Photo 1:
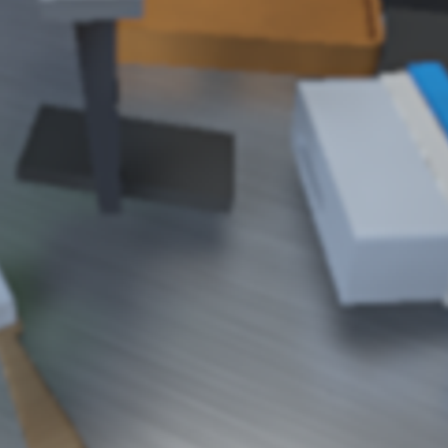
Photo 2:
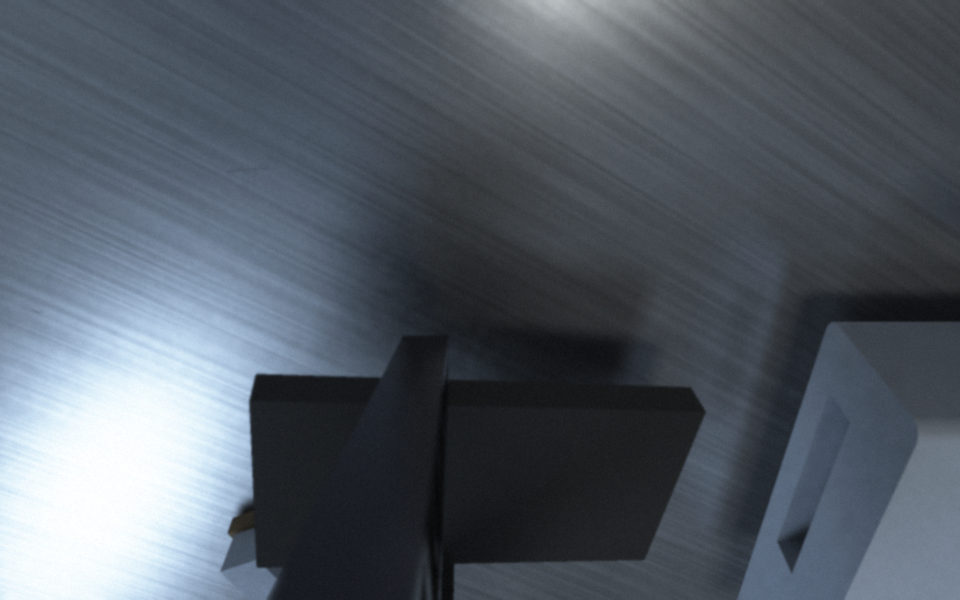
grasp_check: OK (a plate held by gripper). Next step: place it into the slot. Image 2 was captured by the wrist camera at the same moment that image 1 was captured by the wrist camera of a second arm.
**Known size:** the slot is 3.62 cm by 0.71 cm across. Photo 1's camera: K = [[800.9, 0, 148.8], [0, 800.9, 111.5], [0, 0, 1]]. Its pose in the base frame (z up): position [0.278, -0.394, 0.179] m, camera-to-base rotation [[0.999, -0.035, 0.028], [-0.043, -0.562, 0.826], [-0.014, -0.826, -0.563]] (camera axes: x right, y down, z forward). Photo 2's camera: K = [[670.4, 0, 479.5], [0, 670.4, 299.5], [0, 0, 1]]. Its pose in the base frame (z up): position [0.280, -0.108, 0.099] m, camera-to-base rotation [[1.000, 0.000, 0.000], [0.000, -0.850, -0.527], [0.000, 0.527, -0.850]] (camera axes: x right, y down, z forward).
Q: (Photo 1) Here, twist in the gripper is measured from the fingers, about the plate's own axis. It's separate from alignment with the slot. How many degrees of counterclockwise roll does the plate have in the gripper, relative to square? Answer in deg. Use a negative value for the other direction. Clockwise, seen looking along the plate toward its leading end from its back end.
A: -0.5

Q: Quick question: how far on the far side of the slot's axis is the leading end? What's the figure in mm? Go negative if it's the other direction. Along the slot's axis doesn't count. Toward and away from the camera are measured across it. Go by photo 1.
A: 1.7

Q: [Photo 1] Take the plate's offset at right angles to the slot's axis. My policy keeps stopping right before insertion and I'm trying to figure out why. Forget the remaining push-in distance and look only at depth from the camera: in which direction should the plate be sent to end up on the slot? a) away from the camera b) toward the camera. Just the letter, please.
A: b

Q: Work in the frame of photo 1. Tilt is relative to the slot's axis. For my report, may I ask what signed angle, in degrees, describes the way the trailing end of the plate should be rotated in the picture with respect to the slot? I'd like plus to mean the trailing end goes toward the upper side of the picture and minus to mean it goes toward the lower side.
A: -10.9°

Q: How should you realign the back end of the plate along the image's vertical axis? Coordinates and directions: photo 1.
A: Tilt it down

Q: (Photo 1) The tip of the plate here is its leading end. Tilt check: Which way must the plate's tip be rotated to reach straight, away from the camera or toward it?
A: The tip must be rotated 1.7° away from the camera.

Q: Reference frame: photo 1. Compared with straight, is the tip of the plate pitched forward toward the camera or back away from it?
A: The tip is pitched forward toward the camera.
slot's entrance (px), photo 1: [310, 170]
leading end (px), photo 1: [233, 171]
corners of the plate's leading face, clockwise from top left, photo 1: [235, 133], [234, 199], [231, 214], [232, 147]
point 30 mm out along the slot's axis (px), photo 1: [216, 174]
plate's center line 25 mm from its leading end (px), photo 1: [156, 159]
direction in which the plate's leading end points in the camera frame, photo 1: [0.99, 0.15, -0.02]
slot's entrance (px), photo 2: [809, 488]
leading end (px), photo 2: [667, 478]
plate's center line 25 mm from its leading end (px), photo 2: [524, 478]
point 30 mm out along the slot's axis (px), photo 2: [633, 488]
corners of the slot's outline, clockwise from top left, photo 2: [829, 392], [850, 422], [791, 574], [776, 541]
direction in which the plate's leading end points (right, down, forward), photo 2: [0.98, 0.05, 0.18]
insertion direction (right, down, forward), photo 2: [1.00, 0.00, 0.00]
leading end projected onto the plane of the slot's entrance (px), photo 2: [810, 478]
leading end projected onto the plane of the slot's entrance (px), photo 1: [308, 169]

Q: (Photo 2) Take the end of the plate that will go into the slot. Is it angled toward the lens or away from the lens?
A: Away from the lens
